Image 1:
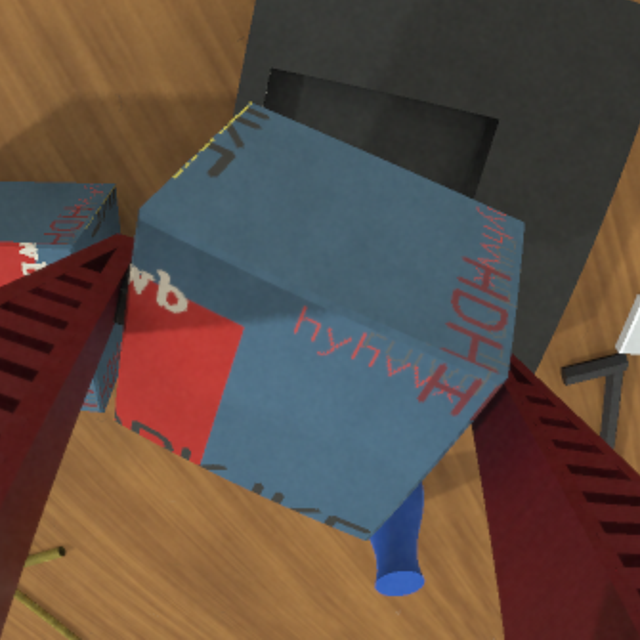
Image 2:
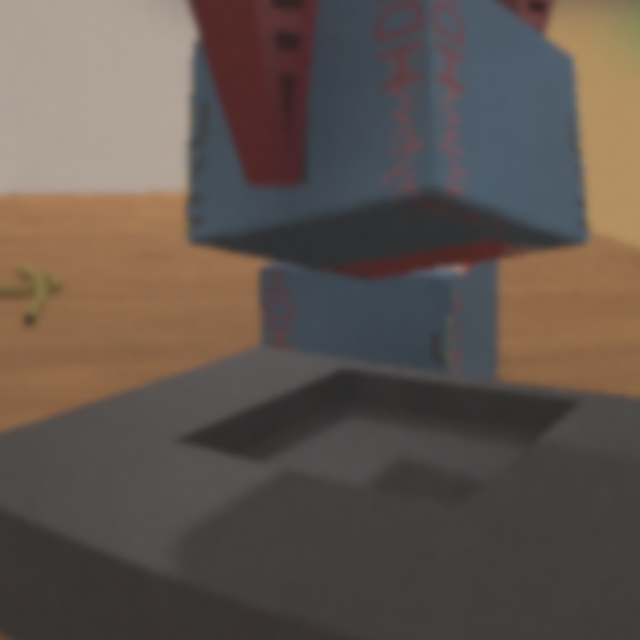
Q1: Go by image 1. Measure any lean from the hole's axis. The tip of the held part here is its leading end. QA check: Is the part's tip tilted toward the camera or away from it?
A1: The tip is tilted 5° toward the camera.
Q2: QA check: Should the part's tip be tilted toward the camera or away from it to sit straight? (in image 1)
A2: The tip should be tilted 5° away from the camera.
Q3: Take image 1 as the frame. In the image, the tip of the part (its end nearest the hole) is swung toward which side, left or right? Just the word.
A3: right
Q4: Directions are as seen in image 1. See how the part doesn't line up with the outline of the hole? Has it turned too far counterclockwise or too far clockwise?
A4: clockwise
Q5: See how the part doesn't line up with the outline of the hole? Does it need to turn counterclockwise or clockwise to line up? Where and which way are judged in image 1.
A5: counterclockwise
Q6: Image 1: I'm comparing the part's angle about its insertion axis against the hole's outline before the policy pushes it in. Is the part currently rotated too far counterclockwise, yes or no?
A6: No.
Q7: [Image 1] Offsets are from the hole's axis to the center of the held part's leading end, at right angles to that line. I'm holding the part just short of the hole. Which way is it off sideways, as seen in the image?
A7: Left.
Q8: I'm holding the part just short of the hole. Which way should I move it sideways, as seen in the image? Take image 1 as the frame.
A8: Right.
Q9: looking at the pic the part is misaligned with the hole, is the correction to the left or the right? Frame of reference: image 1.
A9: to the right
